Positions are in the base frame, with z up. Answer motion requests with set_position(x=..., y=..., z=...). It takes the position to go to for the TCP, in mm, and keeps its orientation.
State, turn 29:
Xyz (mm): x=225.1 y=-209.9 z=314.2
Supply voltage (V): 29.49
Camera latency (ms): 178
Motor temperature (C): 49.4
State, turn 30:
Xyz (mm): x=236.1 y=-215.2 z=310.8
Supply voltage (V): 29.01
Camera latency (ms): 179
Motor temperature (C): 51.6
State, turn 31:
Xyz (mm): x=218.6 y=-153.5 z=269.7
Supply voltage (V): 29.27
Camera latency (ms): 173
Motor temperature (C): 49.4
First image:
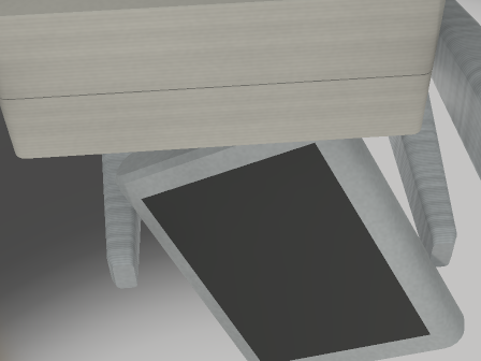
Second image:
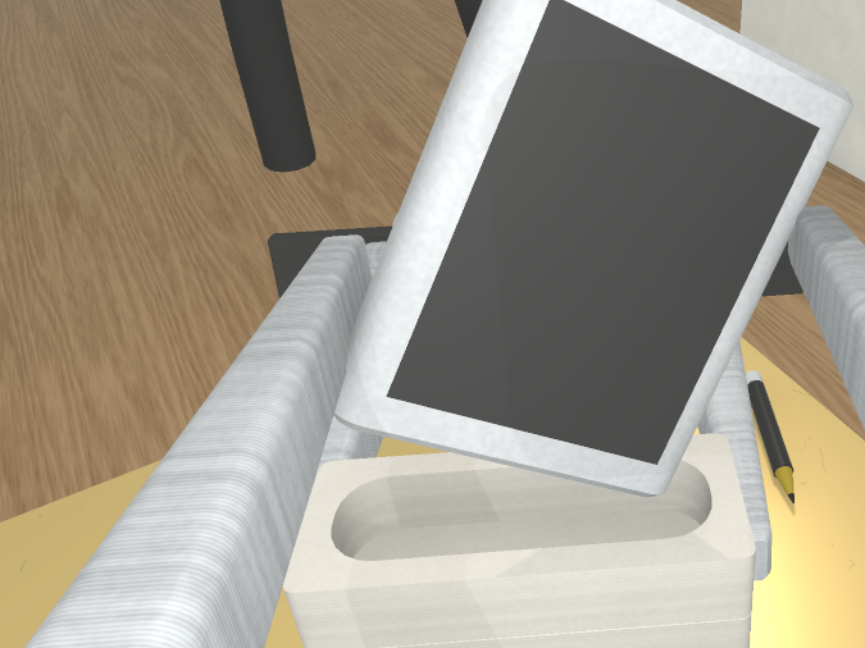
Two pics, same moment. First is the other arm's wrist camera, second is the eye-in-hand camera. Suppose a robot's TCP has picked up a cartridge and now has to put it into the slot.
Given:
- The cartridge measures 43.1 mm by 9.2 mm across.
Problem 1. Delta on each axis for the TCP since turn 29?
x=-6.5 y=56.4 z=-44.5

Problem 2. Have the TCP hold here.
set_position(x=218.6, y=-153.5, z=269.7)
